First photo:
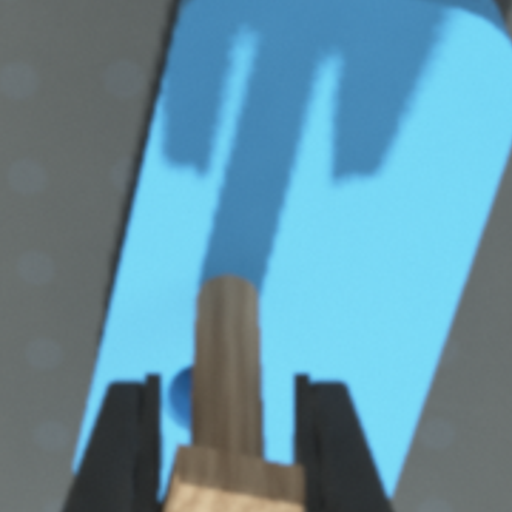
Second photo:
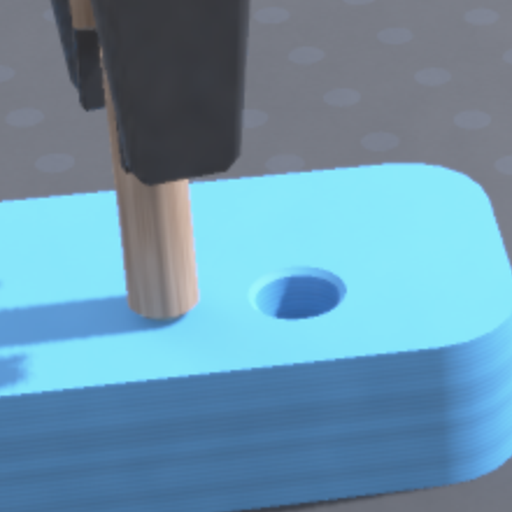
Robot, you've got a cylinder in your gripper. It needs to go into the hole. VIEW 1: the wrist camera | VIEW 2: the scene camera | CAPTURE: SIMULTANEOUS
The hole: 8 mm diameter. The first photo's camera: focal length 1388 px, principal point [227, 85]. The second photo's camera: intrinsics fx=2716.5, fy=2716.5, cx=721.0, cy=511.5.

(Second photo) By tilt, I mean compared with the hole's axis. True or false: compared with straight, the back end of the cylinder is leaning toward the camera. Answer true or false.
false
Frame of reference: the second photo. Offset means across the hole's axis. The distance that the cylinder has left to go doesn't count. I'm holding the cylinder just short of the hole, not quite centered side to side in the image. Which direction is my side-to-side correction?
Rightward.
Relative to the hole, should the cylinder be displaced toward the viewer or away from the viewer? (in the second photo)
Away from the viewer
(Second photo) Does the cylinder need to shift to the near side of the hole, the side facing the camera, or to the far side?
far
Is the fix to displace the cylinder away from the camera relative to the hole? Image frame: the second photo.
Yes
